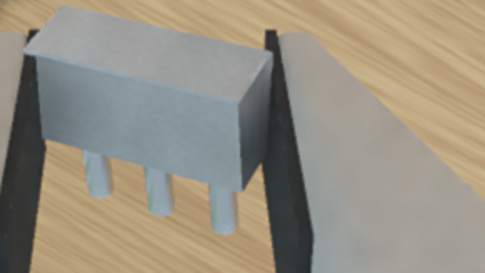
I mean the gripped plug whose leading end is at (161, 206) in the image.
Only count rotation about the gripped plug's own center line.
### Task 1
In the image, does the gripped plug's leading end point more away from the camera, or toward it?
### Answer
Away

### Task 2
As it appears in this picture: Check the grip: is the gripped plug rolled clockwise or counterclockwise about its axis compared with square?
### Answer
Clockwise

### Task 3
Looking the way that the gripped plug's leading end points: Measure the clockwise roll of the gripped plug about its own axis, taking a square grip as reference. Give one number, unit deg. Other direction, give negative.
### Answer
26

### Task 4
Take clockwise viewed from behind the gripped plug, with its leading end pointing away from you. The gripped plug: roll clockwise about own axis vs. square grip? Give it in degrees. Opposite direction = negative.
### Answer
26
